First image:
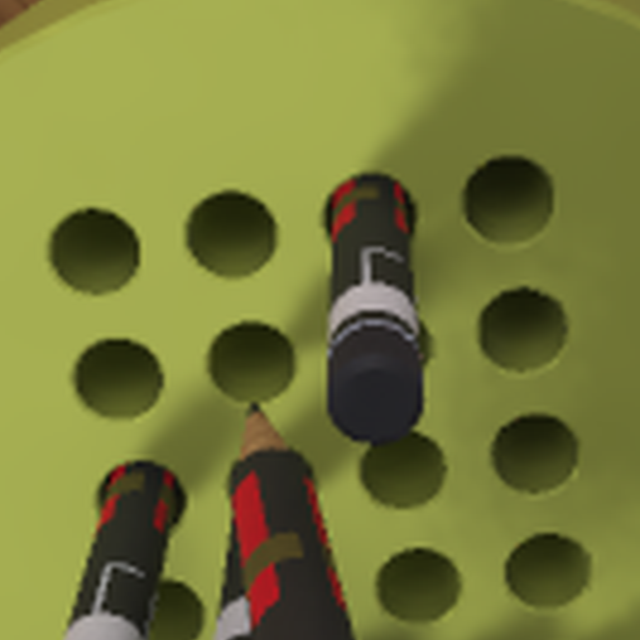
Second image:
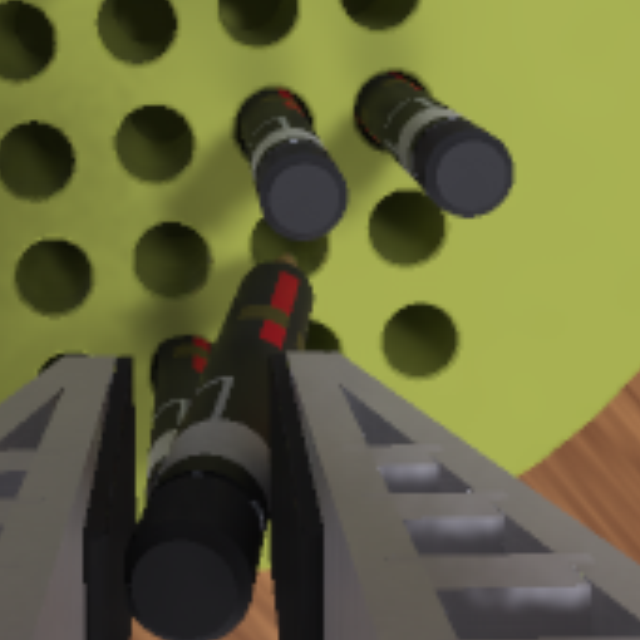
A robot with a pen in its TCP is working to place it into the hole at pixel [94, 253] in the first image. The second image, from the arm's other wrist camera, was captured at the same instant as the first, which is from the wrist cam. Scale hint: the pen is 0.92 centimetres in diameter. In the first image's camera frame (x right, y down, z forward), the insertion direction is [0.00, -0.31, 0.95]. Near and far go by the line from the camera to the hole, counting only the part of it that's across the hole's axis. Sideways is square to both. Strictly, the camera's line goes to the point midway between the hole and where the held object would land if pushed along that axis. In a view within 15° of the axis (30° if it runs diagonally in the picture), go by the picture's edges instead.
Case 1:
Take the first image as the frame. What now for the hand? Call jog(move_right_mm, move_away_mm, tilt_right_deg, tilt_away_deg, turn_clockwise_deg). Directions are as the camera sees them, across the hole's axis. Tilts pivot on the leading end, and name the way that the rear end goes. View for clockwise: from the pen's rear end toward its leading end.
jog(-23.5, -9.6, -8, 3, 0)
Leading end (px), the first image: (253, 404)
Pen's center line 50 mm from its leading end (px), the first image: (301, 629)
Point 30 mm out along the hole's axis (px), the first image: (52, 349)
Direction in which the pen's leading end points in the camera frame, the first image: [-0.15, -0.30, 0.94]
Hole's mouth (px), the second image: (420, 341)
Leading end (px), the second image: (289, 254)
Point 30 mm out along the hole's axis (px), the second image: (461, 413)
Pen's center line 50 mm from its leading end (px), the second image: (250, 377)
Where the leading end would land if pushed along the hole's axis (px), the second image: (284, 238)
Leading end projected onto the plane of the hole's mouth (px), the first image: (258, 371)
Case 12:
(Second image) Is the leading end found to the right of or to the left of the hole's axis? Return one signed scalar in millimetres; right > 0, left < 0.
-11.8
